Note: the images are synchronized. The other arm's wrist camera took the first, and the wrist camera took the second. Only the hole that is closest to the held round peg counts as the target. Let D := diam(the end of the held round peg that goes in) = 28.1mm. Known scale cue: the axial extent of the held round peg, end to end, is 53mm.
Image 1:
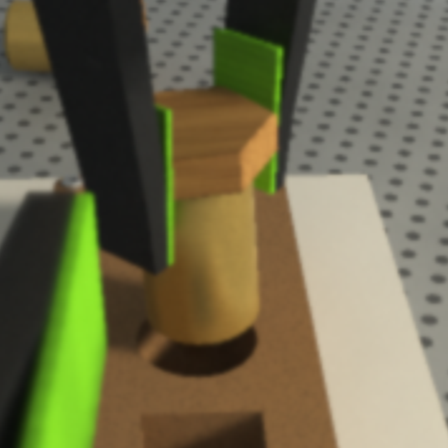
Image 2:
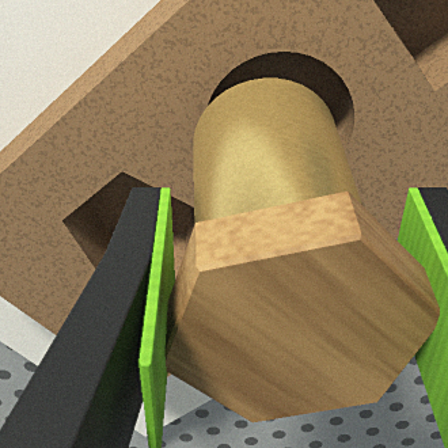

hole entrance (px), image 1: (197, 338)
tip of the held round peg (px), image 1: (203, 315)
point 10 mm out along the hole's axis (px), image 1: (197, 306)
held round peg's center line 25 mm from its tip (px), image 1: (196, 230)
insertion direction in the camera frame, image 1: [-0.02, 0.78, 0.62]
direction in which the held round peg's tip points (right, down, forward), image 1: [0.06, 0.79, 0.61]
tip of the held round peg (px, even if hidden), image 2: (263, 139)
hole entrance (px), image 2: (279, 125)
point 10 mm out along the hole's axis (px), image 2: (283, 149)
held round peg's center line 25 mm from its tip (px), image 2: (276, 217)
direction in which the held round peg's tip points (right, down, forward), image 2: [-0.04, -0.68, 0.73]
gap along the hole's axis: 0.49 cm
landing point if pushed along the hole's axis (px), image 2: (262, 128)
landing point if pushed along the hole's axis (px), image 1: (203, 330)
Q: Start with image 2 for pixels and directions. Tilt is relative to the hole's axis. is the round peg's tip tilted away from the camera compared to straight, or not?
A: no
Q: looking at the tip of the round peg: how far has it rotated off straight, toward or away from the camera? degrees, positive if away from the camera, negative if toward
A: -4°
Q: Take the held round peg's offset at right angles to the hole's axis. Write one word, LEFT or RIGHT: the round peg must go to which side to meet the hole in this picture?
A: RIGHT
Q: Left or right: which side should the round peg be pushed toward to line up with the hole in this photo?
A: right
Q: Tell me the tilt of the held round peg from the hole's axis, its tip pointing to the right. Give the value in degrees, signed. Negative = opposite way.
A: -1
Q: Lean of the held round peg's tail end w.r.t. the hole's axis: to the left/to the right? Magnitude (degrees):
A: right, 1°
